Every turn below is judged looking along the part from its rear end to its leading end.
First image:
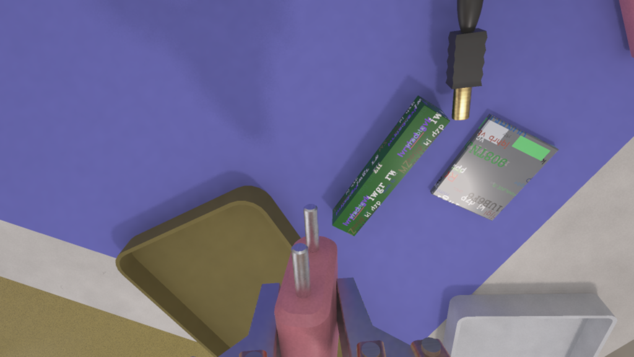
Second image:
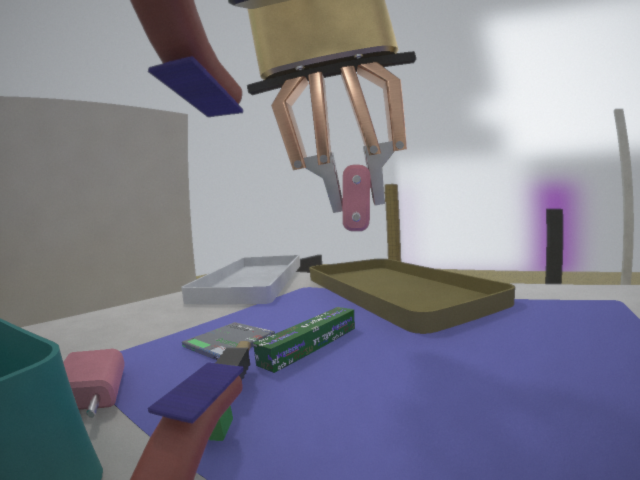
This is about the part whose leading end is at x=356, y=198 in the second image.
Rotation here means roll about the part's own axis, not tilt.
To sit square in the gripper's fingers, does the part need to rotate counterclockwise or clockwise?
Clockwise
